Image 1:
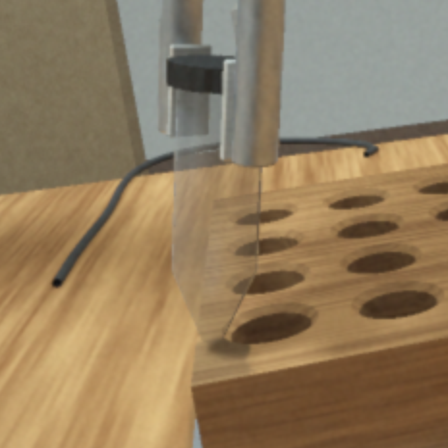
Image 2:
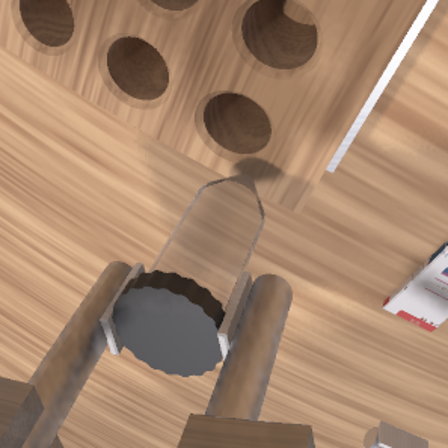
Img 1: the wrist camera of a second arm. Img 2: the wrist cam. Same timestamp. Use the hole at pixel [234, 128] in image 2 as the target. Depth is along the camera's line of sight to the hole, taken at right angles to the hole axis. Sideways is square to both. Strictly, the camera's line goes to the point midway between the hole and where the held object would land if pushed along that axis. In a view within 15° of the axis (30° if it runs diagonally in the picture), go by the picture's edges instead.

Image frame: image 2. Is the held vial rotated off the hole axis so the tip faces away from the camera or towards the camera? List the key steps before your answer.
Tip at (245, 181)
50 mm back along its center line: (184, 298)
If it were straight, that would be at (173, 325)
The difference has a component of 25.1 px towards the camera
At about 2.65 px/mm, that's 25.1 / 2.65 = 9.5 mm
Its rear end leans asin(9.5 / 50) = 11° that way, so its tip points away from the camera
So: Away

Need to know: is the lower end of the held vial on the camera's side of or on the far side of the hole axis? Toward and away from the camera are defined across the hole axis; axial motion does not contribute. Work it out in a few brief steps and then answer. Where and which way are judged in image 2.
Image 2: tip at (245, 181), hole at (234, 128)
Image 1: tip at (212, 339), hole at (270, 322)
Let g be the gap along the axis, d the offset away from image 2's camera, and s the offset to the right in image 2
s ≈ 9.0 mm
In image 2 it looks 10.3 mm out along the axis: 0.64 g + 0.76 d - 0.03 s = 10.3
In image 1 it looks -1.1 mm out along the axis: 0.92 g + 0.03 d - 0.38 s = -1.1
Solving: g = 2.1 mm, d = 12.1 mm
So: Far side
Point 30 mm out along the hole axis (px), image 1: (250, 198)
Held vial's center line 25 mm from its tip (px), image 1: (216, 229)
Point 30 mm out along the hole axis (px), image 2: (189, 203)
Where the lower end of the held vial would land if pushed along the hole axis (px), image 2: (247, 176)
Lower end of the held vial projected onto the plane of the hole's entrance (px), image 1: (213, 347)

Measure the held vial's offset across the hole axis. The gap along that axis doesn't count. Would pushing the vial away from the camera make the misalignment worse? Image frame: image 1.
No

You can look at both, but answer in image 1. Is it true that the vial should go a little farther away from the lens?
Yes

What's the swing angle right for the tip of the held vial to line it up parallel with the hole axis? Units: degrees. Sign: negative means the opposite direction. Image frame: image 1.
11
